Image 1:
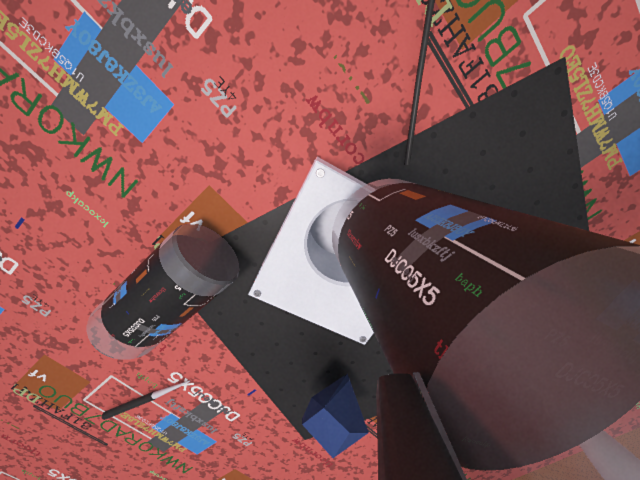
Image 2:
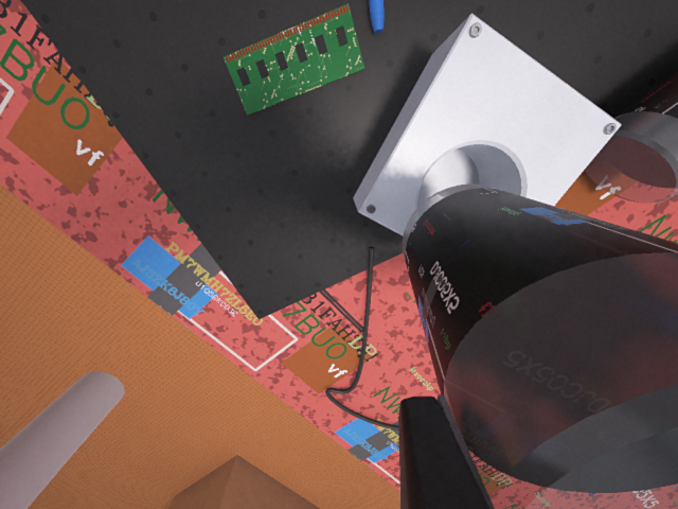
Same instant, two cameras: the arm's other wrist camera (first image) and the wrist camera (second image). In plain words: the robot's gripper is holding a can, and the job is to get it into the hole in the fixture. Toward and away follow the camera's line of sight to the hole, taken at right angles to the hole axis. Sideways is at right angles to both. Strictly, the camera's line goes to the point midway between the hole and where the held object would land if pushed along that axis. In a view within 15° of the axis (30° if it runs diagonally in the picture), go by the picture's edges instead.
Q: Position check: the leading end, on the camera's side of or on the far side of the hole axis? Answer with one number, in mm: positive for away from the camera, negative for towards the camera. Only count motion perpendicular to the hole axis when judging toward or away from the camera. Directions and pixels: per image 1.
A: -9
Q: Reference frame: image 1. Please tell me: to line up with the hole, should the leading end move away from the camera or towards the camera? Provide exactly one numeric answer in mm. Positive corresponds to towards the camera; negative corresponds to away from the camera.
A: -9
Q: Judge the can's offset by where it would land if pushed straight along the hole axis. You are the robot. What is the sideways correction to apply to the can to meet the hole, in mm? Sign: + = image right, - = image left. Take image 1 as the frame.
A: -21 mm
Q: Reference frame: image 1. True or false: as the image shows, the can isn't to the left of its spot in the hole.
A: True
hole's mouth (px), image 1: (351, 245)
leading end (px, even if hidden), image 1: (383, 232)
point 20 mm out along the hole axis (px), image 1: (356, 258)
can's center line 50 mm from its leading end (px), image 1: (436, 277)
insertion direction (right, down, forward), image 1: [0.00, -0.35, 0.94]
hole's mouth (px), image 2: (470, 199)
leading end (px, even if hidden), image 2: (460, 241)
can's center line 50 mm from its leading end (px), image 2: (504, 288)
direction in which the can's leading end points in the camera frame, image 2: [0.14, -0.35, 0.93]
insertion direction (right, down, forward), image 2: [0.00, -0.35, 0.94]
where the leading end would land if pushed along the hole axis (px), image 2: (442, 229)
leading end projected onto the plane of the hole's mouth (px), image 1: (374, 220)
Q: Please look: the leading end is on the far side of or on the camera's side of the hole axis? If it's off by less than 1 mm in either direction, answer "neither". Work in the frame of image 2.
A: camera's side
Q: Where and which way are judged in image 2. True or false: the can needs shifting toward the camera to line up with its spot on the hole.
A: False
